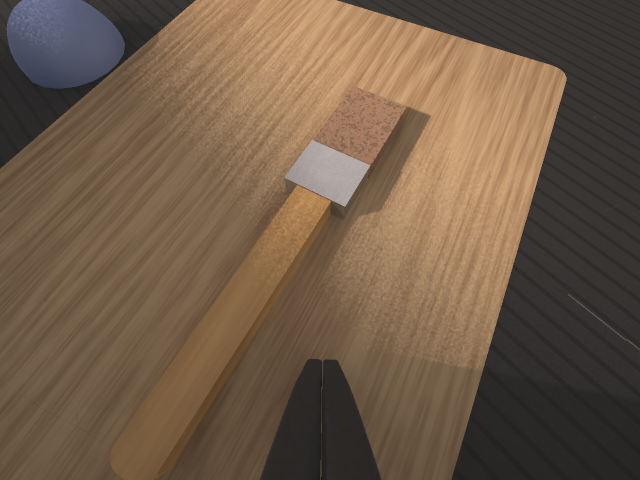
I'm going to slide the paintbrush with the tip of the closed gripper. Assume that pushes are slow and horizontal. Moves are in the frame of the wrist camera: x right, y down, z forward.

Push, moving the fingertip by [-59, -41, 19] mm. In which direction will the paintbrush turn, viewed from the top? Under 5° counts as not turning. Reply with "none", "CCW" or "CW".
CW

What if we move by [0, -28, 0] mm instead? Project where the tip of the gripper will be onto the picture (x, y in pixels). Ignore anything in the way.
[322, 296]

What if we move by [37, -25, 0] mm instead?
[421, 306]
